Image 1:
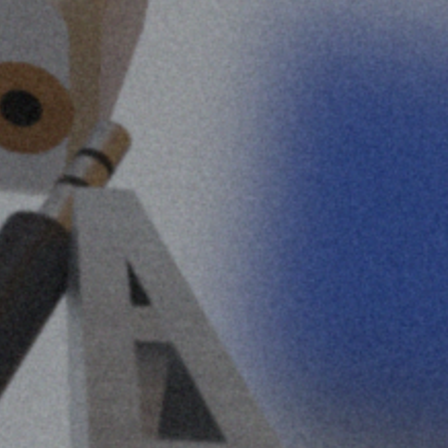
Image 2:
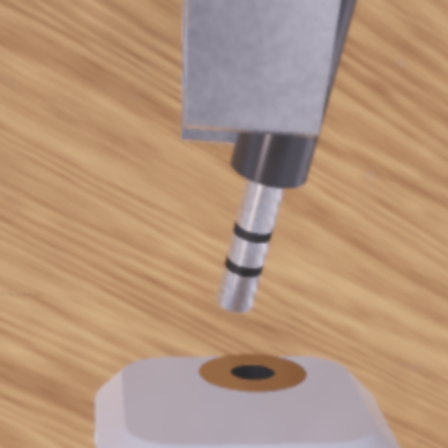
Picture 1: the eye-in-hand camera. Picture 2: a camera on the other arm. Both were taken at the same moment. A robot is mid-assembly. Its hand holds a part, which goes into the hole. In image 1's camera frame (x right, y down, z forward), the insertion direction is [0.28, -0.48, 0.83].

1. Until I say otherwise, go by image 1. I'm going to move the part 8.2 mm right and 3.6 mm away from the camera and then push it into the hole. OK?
Not yet. That move goes the wrong way. Tilt the part's rear end 9° right and 14° toward the camera, pivoting on its tip. Move the part 8.2 mm left and 3.6 mm away from the camera. Then push it straight in.
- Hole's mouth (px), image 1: [20, 108]
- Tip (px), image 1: [115, 132]
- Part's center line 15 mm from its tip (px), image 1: [37, 252]
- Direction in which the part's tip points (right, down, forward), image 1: [0.48, -0.58, 0.66]
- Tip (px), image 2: [233, 306]
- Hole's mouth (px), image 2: [252, 372]
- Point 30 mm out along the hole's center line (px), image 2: [264, 17]
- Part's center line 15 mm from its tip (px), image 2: [271, 159]
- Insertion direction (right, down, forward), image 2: [-0.03, 0.92, 0.39]
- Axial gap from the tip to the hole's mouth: 3.2 mm
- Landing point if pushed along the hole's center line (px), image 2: [232, 339]
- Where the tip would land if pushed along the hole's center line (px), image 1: [121, 112]
